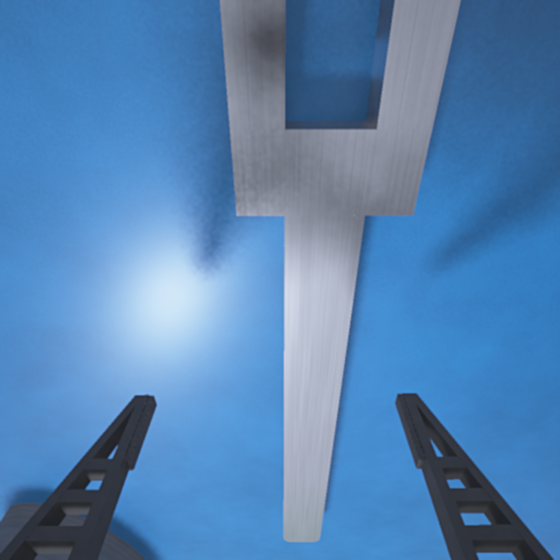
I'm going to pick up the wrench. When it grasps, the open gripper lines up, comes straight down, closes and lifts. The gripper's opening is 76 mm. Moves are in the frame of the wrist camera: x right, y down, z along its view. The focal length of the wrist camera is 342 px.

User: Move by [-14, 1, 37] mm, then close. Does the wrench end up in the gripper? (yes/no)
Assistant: no

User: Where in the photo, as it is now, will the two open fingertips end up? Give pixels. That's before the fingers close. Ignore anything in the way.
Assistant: [154, 371] and [333, 369]

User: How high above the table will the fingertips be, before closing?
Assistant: 8 mm

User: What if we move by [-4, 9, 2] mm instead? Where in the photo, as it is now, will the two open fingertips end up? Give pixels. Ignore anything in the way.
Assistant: [146, 424] and [380, 423]

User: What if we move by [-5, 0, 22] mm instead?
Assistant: [164, 379] and [363, 378]

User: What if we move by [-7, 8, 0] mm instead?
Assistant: [132, 424] and [372, 423]

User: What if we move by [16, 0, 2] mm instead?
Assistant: [207, 397] and [443, 395]

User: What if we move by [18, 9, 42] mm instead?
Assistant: [231, 386] and [404, 385]
